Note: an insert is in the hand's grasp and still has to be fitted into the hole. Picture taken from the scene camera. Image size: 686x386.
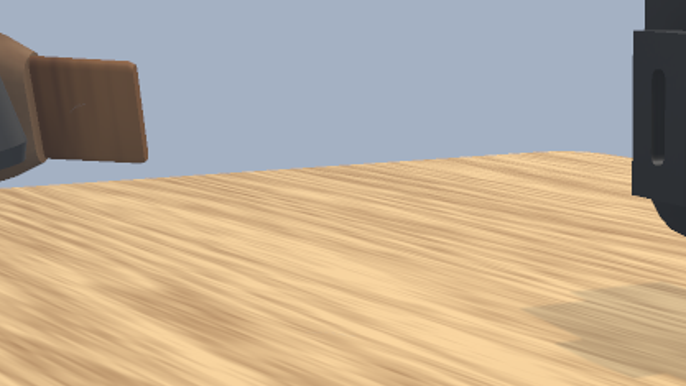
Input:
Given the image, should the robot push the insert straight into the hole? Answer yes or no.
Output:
No. Tilt the insert's back end 4.9 degrees toward the bottom of the picture and 30.7 degrees toward the viewer, pivoting on its leading end. Turn it 17.1 degrees anticlockwise, as seen from its back end. Shift the insert 2.4 mm toward the bottom of the picture. Then guide it straight in.
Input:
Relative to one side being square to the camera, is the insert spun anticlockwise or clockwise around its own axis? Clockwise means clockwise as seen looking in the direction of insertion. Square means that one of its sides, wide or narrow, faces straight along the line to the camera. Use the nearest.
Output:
Clockwise
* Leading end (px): (140, 113)
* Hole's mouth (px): (658, 117)
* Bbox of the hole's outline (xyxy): [650, 68, 665, 166]
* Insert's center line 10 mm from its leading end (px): (44, 108)
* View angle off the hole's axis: 56.0 degrees
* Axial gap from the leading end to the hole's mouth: 67.7 mm
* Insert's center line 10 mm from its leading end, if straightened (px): (42, 116)
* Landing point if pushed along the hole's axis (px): (657, 99)
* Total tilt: 31.1 degrees
